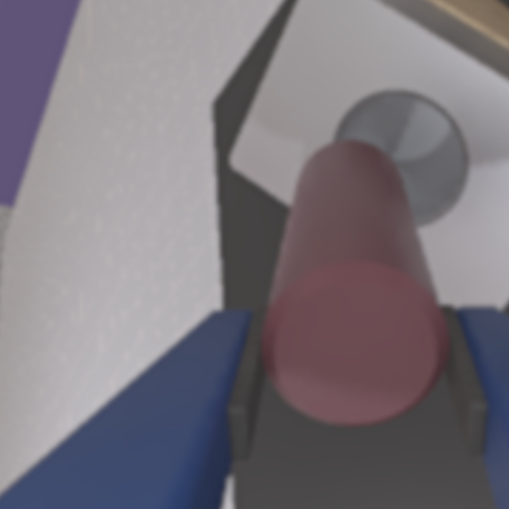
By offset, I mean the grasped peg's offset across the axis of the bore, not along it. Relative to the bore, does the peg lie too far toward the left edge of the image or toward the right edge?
It lies too far toward the left edge.

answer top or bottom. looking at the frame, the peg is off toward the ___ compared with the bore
bottom

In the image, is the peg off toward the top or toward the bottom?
Bottom

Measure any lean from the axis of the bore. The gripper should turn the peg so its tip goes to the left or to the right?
So the tip goes to the right.

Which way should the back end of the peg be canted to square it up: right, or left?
It should be canted left.

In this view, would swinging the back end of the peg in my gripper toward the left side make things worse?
No
